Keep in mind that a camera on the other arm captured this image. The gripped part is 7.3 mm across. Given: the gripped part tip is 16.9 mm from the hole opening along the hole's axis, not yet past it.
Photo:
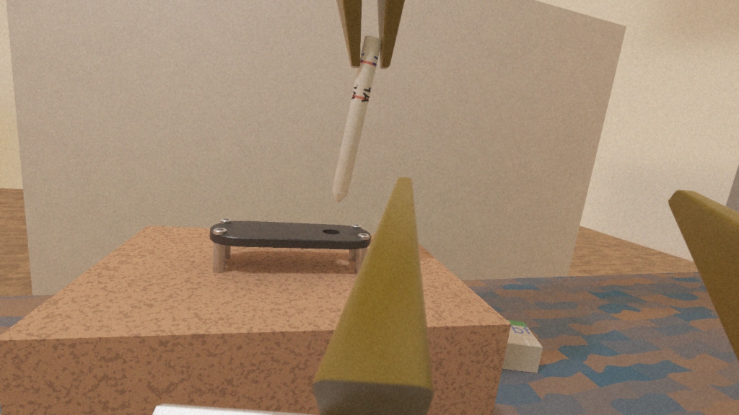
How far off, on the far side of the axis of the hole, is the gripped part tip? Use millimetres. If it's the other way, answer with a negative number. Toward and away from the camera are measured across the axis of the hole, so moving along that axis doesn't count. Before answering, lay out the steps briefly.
Tip at [337, 201], hole at [331, 231]
Gap along the axis ≈ 16.9 mm
Pushed straight in, it lands at [334, 237]
Its miss has a component of 5.2 px nearer to the camera
Scale that way ≈ 0.6 px/mm
Offset = 5.2 / 0.6 = 8.7 mm
So: -8.7
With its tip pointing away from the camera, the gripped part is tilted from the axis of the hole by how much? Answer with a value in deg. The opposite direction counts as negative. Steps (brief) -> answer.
If it were straight, the gripped part would be seen about 79° from end-on
It's seen about 78° from end-on
Its rear end leans 79 - 78 = 1° nearer to the camera, so its tip points further from the camera
So: 1
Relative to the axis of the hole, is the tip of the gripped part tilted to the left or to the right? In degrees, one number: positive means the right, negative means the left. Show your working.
Tip at [337, 201]
50 mm back along its center line: [362, 89]
If it were straight, that would be at [348, 87]
The difference has a component of 14.1 px to the right
At about 2.35 px/mm, that's 14.1 / 2.35 = 6.0 mm
Its rear end leans asin(6.0 / 50) = 7° that way, so its tip points to the left
So: -7
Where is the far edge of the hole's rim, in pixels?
[331, 229]
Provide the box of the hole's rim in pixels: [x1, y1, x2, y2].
[322, 229, 340, 234]
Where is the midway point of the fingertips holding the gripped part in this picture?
[370, 67]
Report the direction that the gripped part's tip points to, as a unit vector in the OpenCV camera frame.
[-0.23, 0.95, 0.20]
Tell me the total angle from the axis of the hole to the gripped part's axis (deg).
7°
